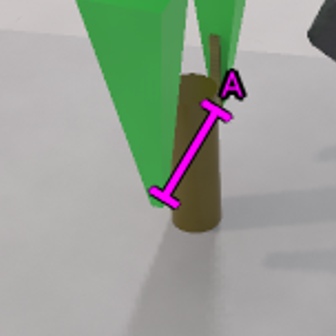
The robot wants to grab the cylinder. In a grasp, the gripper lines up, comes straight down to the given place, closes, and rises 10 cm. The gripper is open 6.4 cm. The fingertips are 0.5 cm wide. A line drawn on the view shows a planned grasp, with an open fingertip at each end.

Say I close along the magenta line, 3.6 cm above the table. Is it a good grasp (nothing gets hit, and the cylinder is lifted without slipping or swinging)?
Yes.
